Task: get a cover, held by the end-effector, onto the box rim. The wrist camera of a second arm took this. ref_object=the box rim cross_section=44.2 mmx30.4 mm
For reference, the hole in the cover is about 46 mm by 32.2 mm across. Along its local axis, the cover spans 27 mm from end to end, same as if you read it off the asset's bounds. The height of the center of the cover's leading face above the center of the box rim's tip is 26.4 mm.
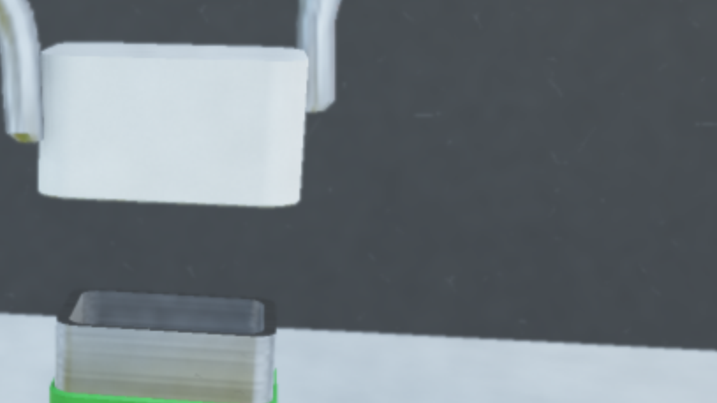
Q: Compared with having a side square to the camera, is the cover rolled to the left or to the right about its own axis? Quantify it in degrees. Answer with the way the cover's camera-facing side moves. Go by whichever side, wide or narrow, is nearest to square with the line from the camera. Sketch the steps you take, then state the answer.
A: Across its leading end, its midline runs from (47,180) to (297,191)
Square to the camera, that would run from (46,181) to (297,189)
So it's rolled about 3° to the left
Final answer: left, 3°
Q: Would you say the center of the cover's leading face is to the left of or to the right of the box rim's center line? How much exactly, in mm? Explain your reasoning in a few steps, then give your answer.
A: Leading end at (170,185), box rim at (168,311)
Gap along the axis ≈ 26.4 mm
Pushed straight on, it lands at (165,310)
Its miss has a component of 3.3 px to the left
Scale that way ≈ 4.83 px/mm
Offset = 3.3 / 4.83 = 0.7 mm
Final answer: left, 0.7 mm
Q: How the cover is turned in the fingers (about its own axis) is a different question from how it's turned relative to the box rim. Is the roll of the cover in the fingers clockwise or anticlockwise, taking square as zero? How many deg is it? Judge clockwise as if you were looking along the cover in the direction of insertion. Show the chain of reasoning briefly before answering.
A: Across its leading end, its midline runs from (47,180) to (297,191)
Square in the fingers, that would run from (53,191) to (280,180)
So it's rolled about 29° clockwise
Final answer: clockwise, 29°
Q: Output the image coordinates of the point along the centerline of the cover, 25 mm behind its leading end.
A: (175,61)
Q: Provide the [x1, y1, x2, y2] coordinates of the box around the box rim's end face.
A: [52, 287, 277, 338]
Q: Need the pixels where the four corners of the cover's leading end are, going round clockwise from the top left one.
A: (60,166), (295,176), (300,208), (32,196)
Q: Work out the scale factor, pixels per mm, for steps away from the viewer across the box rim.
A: 1.3
